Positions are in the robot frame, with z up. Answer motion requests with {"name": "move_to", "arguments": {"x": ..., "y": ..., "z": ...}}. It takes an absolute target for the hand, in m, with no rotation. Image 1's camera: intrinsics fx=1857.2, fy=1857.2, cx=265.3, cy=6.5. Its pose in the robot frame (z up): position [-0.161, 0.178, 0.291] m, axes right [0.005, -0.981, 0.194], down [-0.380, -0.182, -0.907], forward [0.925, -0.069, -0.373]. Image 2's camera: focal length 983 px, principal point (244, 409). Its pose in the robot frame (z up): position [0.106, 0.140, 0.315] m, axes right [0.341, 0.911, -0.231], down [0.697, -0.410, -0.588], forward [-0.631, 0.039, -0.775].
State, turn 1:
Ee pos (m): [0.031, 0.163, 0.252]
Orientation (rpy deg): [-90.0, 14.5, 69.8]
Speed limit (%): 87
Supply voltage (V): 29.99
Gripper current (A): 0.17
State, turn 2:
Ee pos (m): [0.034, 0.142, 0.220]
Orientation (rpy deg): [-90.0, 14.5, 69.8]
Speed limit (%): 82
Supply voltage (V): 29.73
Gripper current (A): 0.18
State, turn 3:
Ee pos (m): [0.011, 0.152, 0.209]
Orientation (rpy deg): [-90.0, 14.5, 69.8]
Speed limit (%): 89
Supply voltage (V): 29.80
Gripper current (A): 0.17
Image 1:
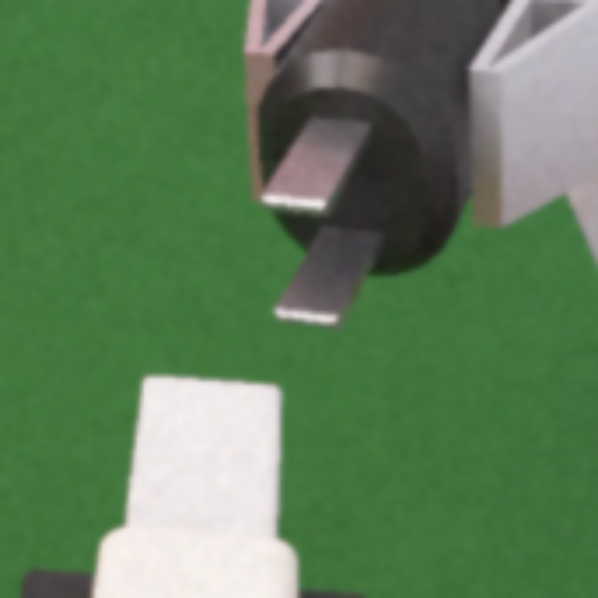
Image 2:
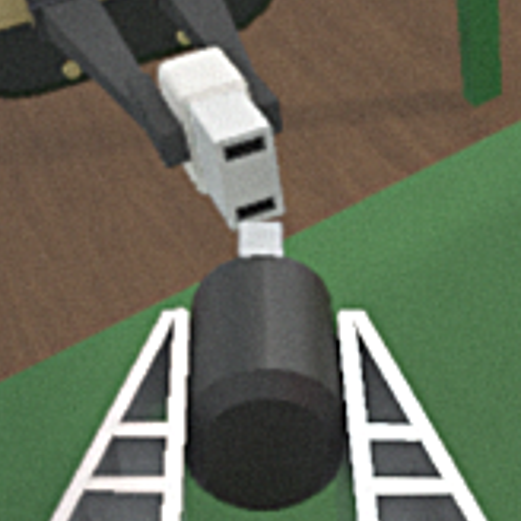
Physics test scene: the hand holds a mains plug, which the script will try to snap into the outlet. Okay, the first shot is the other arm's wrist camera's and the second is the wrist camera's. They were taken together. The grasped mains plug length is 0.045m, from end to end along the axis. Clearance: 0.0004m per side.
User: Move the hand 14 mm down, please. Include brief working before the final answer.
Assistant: Now at [0.011, 0.152, 0.209]
Move by [0.000, 0.000, -0.014]
x: 0.011 + 0.000 = 0.011
y: 0.152 + 0.000 = 0.152
z: 0.209 - 0.014 = 0.195
So: {"name": "move_to", "arguments": {"x": 0.011, "y": 0.152, "z": 0.195}}
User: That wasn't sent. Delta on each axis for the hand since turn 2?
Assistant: [-0.023, 0.010, -0.011]
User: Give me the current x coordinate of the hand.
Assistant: 0.011 m
